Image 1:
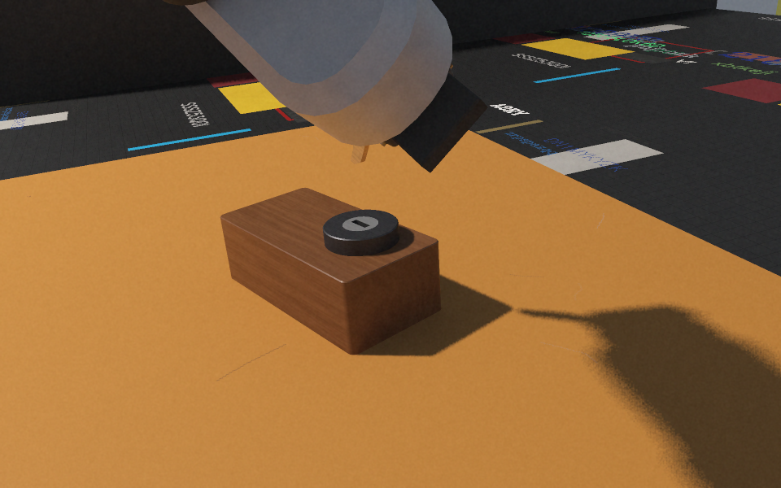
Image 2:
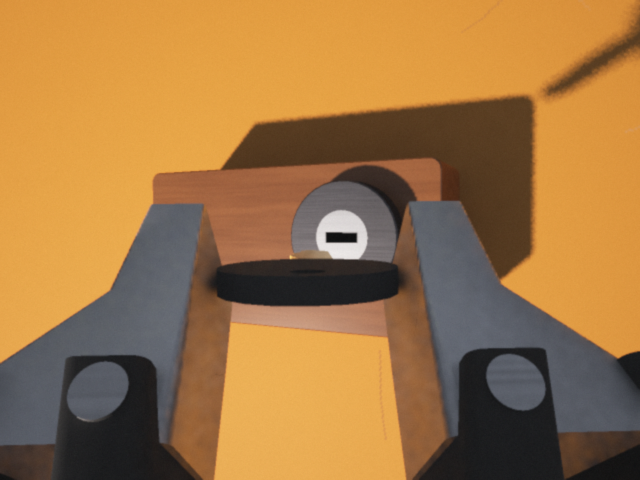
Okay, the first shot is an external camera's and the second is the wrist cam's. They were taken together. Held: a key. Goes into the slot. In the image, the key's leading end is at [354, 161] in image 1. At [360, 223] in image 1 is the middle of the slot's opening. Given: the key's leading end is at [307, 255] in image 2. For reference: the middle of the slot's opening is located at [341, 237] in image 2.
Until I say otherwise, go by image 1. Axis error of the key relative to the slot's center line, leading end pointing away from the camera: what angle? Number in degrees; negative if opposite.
21

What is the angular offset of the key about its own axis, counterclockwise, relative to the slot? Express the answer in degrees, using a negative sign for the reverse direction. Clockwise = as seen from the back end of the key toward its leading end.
0

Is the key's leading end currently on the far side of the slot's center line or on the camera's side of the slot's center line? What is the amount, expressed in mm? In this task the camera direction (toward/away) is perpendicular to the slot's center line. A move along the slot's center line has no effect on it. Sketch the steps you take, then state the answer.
Image 1: leading end at [354, 161], slot at [360, 223]
Image 2: leading end at [307, 255], slot at [341, 237]
Let g be the gap along the axis, d the offset away from image 1's camera, and s the offset to the right in image 1
s ≈ 0.0 mm
In image 1 it looks 23.0 mm out along the axis: 0.92 g + 0.39 d = 23.0
In image 2 it looks 2.6 mm across the axis (down is positive): -0.7 d - 0.72 s = 2.6
Solving: g = 26.6 mm, d = -3.7 mm
So: Camera's side, 3.7 mm

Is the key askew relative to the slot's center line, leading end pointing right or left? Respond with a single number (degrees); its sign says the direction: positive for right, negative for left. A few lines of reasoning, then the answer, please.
Leading end at [354, 161]
10 mm back along its center line: [360, 140]
If it were straight, that would be at [352, 135]
The difference has a component of 7.4 px right
At about 2.77 px/mm, that's 7.4 / 2.77 = 2.7 mm
Its back end leans asin(2.7 / 10) = 16° that way, so its leading end points left
So: -16
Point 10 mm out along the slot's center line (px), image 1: [358, 199]
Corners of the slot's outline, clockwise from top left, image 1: [350, 221], [356, 219], [370, 225], [364, 227]
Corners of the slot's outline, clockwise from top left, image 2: [325, 232], [357, 232], [357, 243], [325, 242]
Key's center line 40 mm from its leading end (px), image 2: [307, 279]
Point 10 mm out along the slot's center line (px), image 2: [325, 239]
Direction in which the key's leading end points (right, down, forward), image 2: [-0.03, -0.04, 1.00]
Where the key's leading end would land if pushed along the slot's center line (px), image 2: [352, 246]
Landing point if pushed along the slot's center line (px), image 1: [360, 227]
